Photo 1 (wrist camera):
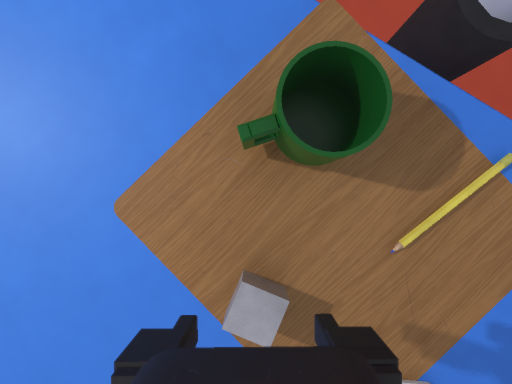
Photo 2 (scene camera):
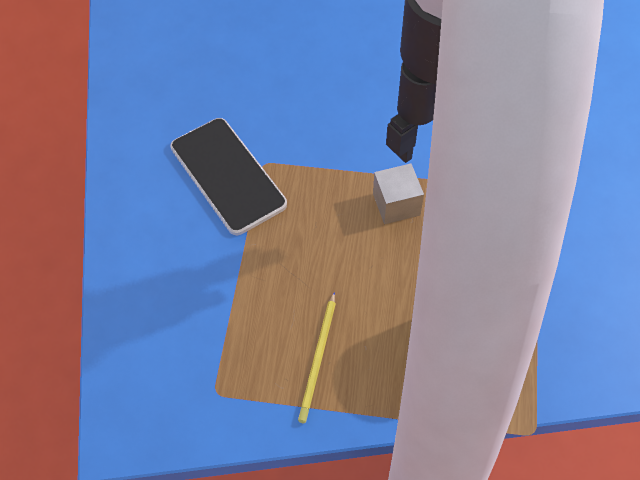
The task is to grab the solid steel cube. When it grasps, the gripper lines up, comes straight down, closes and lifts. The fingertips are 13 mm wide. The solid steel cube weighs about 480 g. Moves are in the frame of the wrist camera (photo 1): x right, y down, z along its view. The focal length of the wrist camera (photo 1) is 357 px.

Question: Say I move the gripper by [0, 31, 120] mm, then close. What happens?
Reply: It's held firmly, and lifts cleanly.

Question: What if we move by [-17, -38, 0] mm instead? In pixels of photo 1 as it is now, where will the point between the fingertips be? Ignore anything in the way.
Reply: [220, 247]

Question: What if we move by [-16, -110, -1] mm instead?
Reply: [222, 91]

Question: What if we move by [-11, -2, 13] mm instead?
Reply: [234, 313]

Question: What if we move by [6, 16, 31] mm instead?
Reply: [266, 335]

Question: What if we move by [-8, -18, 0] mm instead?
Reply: [239, 288]

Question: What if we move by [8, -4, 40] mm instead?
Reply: [270, 294]

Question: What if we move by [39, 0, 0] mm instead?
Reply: [340, 327]

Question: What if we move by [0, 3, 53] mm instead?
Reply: [256, 300]
